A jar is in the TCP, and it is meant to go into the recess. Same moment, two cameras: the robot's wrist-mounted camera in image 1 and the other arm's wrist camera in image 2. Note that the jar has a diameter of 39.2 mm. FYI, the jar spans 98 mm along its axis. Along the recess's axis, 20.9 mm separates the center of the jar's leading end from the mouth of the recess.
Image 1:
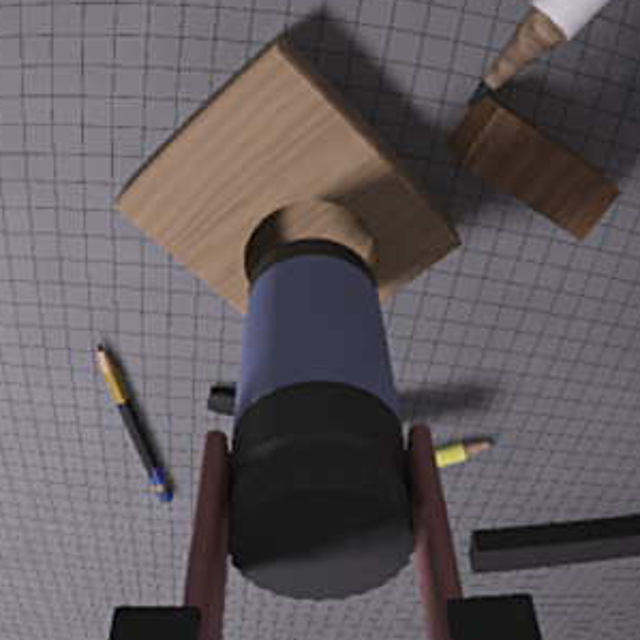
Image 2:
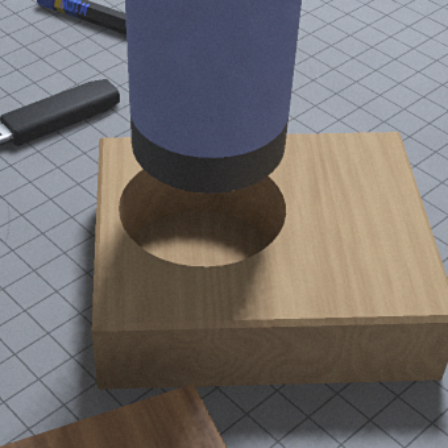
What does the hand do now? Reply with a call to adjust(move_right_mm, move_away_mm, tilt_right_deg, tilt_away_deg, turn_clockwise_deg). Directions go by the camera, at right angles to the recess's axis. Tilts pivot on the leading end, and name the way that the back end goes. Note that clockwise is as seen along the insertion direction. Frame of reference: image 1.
adjust(0.0, 1.2, 0, 0, 0)
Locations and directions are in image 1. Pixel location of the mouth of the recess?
[311, 262]
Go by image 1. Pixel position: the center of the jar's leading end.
[312, 291]
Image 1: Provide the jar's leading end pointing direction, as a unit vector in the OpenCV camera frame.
[-0.01, -0.69, 0.73]
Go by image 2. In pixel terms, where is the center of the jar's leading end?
[208, 148]
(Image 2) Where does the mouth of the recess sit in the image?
[202, 206]
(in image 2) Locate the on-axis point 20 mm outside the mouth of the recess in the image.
[204, 148]
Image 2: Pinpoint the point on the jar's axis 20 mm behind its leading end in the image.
[210, 82]
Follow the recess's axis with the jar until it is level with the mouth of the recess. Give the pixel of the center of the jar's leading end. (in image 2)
[206, 208]
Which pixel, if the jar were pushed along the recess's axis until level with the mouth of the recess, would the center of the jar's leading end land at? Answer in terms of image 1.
[311, 259]
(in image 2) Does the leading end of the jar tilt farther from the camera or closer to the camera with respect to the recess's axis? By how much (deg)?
0°
